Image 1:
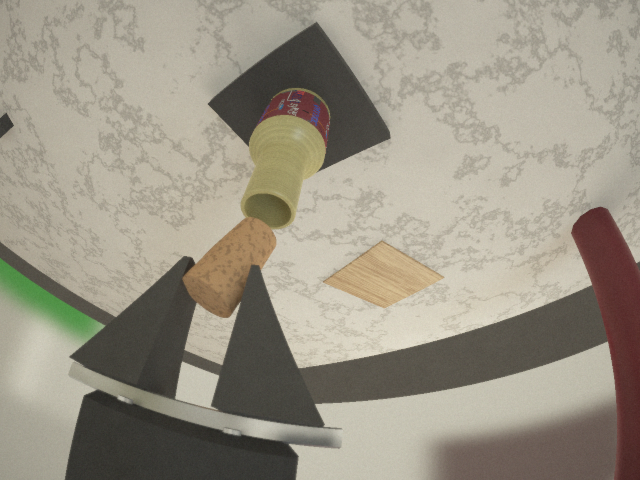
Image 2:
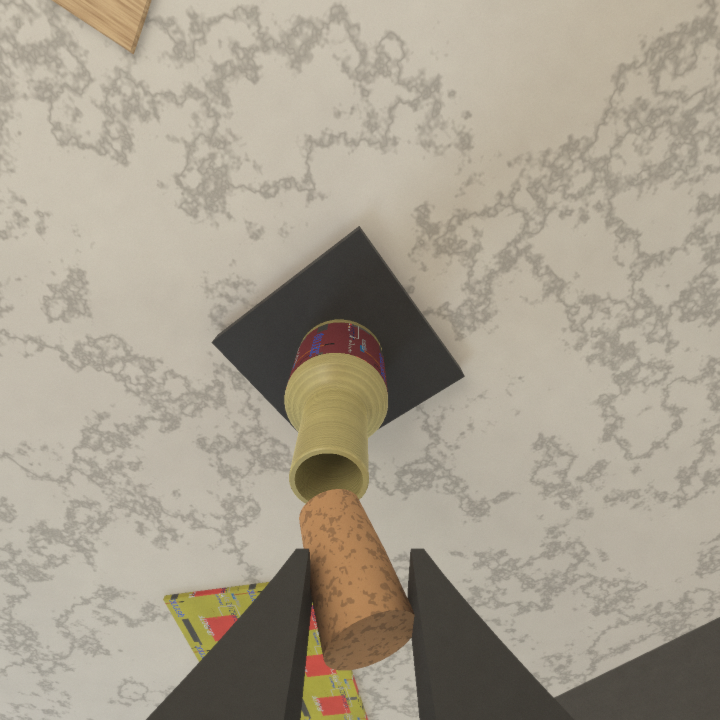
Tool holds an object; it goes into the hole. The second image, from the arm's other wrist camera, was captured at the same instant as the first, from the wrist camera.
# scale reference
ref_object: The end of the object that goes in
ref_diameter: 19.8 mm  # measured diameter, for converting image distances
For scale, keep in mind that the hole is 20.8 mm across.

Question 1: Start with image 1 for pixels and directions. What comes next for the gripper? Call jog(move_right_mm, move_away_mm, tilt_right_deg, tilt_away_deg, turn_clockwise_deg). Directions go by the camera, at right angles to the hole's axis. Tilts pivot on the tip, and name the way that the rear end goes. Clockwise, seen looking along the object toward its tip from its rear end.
jog(1.0, -0.7, 19, 1, 0)
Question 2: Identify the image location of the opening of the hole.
[267, 211]
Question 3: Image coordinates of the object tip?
[258, 234]
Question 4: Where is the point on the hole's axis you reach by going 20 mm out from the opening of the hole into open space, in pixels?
[256, 248]
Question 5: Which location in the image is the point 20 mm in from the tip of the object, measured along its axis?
[229, 268]
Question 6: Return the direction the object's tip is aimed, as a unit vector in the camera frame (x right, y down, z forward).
[0.40, -0.63, 0.67]
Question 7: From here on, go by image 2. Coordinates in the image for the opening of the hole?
[328, 481]
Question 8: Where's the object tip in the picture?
[329, 511]
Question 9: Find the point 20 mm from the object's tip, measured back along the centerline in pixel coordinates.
[351, 578]
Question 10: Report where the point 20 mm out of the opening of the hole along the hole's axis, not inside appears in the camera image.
[323, 533]
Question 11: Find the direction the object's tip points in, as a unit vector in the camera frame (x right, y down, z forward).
[-0.31, -0.50, 0.81]
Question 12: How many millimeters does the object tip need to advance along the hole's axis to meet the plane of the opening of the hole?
12.9 mm
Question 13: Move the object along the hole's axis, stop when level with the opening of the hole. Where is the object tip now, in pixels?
[332, 480]
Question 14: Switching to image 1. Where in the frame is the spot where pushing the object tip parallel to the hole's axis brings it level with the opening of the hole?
[264, 211]
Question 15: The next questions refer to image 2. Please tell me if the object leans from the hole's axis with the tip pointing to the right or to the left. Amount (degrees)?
Left, 19°
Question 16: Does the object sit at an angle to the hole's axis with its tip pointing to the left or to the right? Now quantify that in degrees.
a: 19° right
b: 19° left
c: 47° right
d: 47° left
b
